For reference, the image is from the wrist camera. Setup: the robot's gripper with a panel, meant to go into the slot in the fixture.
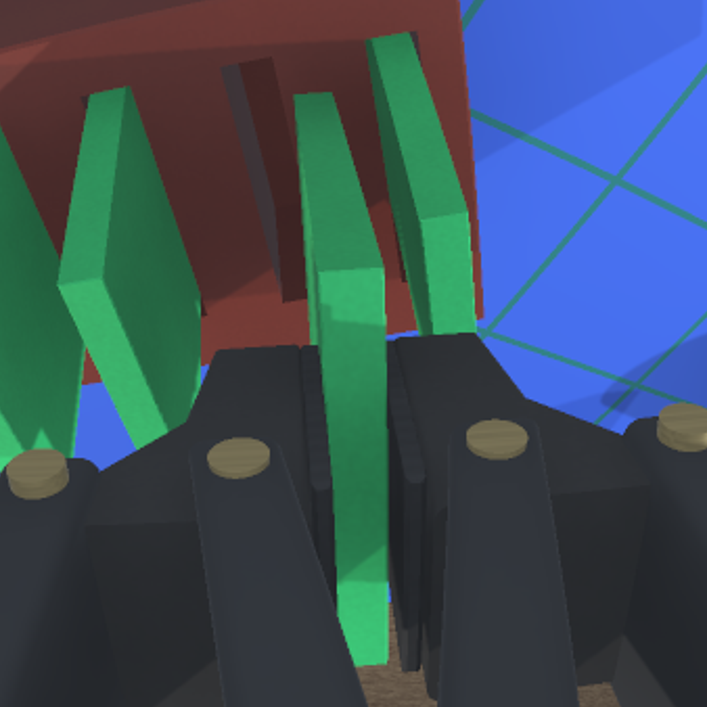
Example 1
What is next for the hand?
Swing the panel's back end 19° to the far side, pivoting on its leading end. Roll it 7° counterclockwise, as seen from its back end. Move the panel 5.7 mm left and 4.0 mm to the near side. Then guide it straight in.
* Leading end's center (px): (321, 239)
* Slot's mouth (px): (278, 191)
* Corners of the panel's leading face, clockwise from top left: (293, 94), (331, 91), (346, 370), (312, 372)
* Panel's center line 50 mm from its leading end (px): (348, 419)
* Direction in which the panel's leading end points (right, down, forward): [0.03, -0.44, 0.90]
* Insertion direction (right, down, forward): [-0.02, -0.71, 0.71]
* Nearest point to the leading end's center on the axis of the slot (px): (280, 223)
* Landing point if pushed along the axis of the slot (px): (317, 208)
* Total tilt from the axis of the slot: 19°
